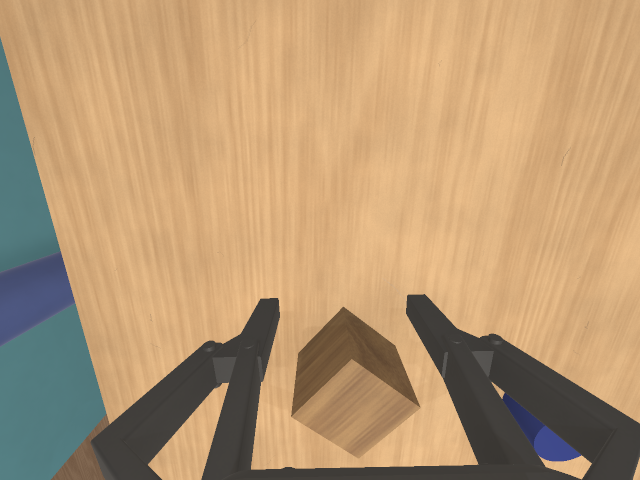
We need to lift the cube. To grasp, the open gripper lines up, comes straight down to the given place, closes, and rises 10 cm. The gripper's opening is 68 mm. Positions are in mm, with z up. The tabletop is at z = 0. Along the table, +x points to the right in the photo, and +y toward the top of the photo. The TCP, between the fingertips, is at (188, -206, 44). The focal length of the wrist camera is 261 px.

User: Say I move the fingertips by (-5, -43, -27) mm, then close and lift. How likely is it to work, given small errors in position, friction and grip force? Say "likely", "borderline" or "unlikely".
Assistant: unlikely

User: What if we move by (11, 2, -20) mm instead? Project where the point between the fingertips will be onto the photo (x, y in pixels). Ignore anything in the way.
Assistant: (358, 286)

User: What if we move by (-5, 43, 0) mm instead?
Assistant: (334, 228)
